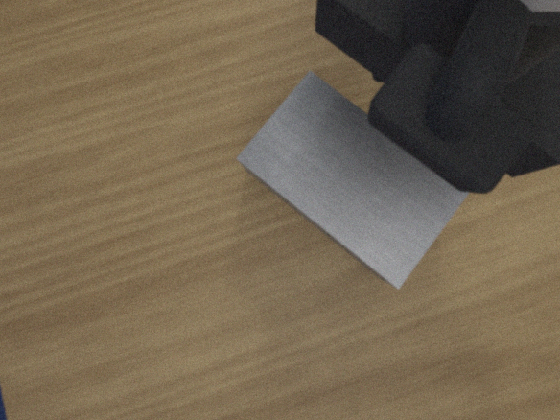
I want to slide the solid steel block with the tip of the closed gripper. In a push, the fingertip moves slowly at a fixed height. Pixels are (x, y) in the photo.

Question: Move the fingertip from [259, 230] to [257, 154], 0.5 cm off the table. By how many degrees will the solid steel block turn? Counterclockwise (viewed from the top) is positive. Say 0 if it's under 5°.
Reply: -21

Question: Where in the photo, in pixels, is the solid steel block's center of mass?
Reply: [347, 180]

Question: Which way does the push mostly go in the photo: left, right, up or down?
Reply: up
